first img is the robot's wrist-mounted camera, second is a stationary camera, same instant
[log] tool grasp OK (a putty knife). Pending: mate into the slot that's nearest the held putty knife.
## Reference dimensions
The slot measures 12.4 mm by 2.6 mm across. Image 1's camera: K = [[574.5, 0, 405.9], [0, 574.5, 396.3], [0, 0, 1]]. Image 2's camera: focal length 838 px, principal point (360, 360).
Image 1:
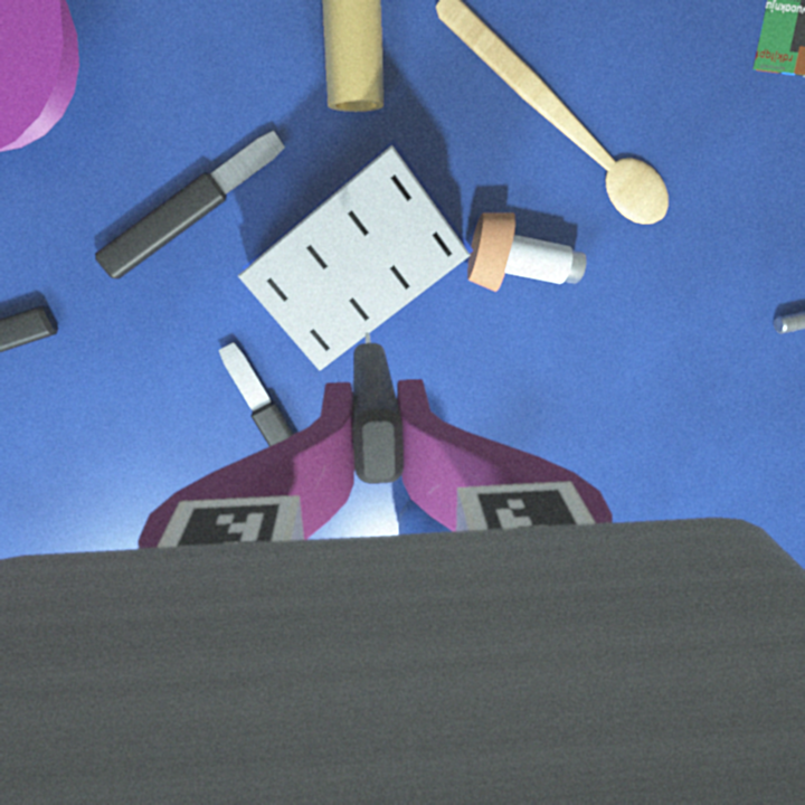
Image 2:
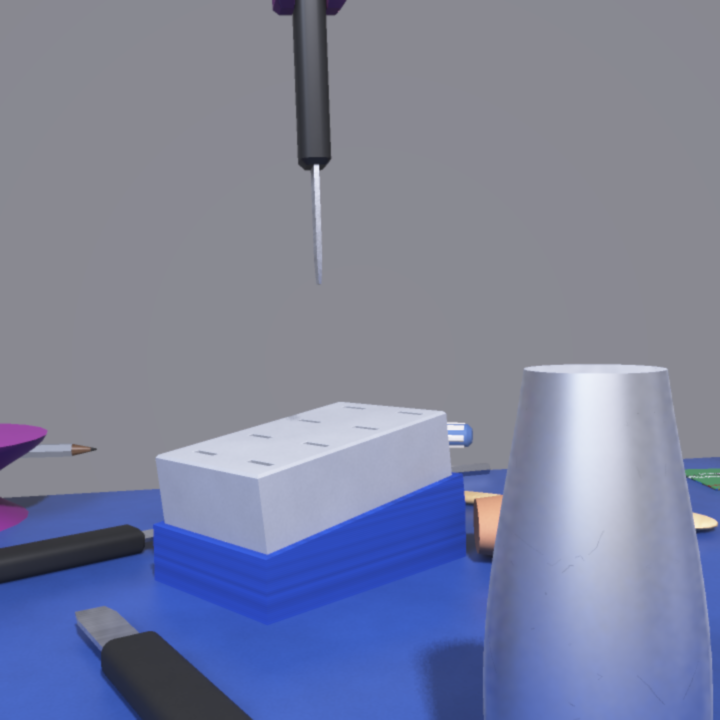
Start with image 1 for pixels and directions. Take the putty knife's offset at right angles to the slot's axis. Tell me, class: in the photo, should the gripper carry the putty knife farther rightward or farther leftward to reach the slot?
It should carry it farther leftward.
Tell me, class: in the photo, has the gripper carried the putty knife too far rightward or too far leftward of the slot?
It has carried it too far rightward.
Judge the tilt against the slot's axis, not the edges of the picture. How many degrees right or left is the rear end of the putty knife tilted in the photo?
4.6° right.
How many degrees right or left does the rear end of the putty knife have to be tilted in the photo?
4.6° left.
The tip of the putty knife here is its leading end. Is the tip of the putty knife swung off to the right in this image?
No.
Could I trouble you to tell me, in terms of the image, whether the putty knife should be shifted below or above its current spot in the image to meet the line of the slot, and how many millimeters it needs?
Above, 2.5 mm
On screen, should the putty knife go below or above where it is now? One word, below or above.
above
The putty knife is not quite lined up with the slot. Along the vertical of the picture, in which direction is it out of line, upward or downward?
Downward
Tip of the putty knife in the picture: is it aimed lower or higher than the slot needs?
lower
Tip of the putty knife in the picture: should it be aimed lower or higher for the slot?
higher
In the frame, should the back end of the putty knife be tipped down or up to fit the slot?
down
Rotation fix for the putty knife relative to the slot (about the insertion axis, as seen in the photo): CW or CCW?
CCW
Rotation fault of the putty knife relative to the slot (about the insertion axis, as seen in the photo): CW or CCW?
CW
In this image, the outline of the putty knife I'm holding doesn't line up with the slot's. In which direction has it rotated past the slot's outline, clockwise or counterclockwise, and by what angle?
Clockwise, 36.6°.
